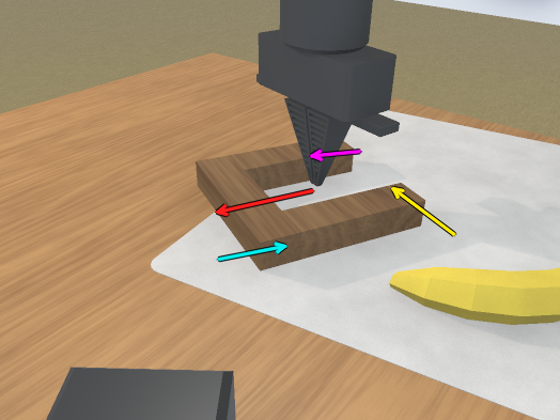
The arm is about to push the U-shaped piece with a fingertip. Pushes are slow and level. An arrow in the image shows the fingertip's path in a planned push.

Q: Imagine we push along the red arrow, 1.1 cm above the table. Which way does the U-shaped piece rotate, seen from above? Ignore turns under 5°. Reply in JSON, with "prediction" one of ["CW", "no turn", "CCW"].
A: {"prediction": "no turn"}
